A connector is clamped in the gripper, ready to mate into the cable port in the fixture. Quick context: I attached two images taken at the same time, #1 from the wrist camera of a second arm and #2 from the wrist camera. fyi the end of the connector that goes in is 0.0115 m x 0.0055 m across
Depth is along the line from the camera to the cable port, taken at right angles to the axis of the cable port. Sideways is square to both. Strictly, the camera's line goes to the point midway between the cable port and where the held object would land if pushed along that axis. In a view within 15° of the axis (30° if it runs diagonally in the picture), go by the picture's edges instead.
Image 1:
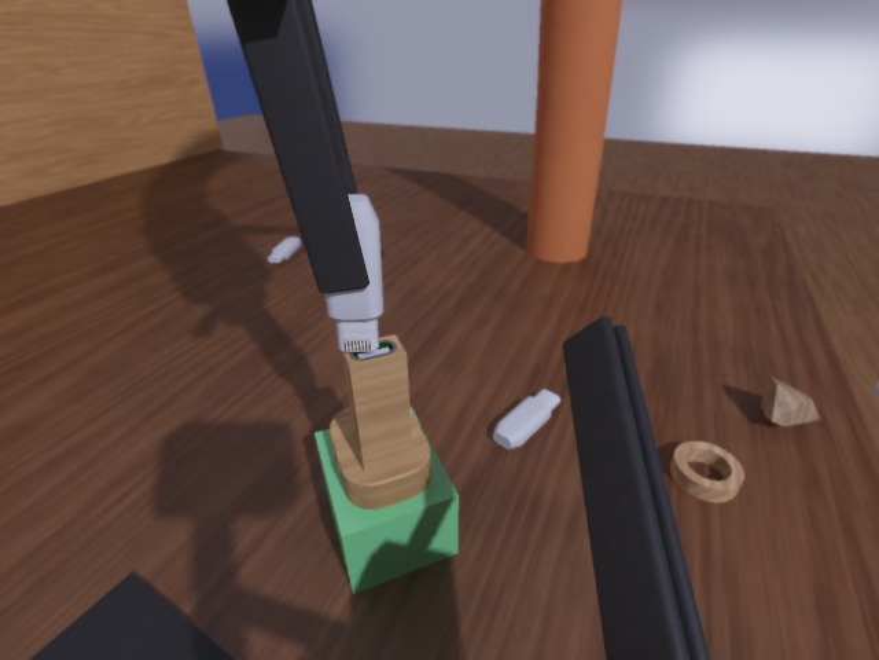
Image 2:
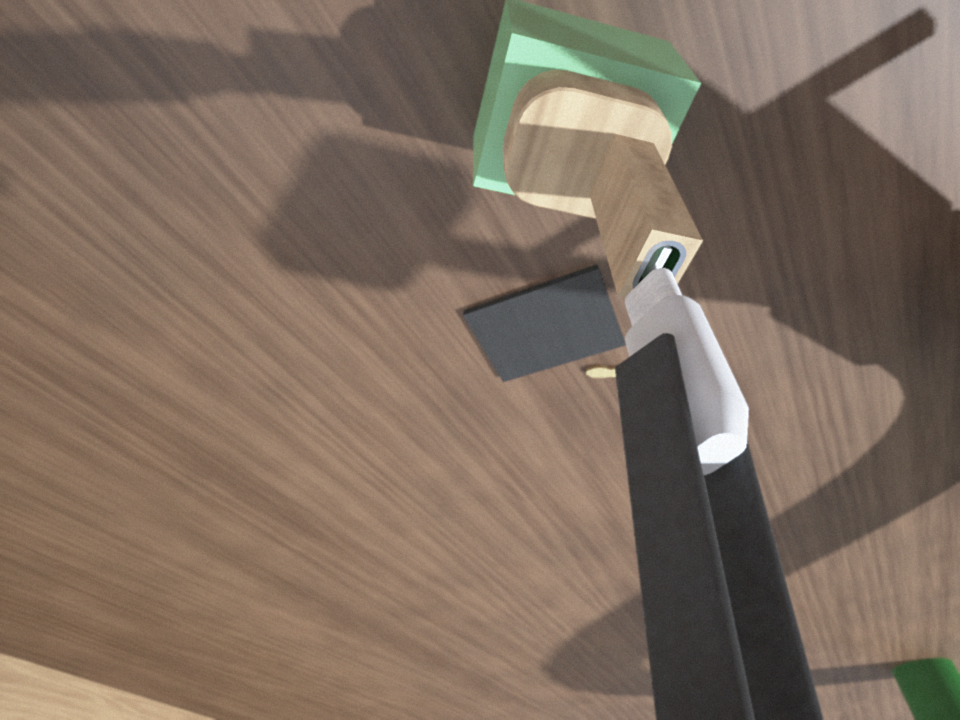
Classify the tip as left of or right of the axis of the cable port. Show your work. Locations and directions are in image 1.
Tip at [358, 346], cable port at [373, 349]
Gap along the axis ≈ 1.7 mm
Pushed straight in, it lands at [359, 351]
Its miss has a component of 14.0 px left
Scale that way ≈ 3.46 px/mm
Offset = 14.0 / 3.46 = 4.0 mm
So: Left

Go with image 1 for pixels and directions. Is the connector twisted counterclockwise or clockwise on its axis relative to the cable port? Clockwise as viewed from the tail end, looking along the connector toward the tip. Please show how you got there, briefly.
Across its tip, its midline runs from [339, 347] to [378, 346]
Matched to the cable port, that would run from [339, 350] to [378, 342]
So it's rolled about 20° clockwise
So: Clockwise
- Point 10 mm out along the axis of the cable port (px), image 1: [370, 320]
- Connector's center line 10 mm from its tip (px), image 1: [356, 316]
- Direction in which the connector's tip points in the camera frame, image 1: [-0.02, 0.85, 0.53]
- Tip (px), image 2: [648, 288]
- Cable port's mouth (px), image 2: [658, 269]
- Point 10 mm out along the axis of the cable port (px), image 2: [670, 300]
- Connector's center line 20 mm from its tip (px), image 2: [672, 353]
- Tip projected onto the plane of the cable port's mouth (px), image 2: [646, 283]

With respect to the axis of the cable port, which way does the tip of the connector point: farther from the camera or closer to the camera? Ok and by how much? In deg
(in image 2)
1° farther

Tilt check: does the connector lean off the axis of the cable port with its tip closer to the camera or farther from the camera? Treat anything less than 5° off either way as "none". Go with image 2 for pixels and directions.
none
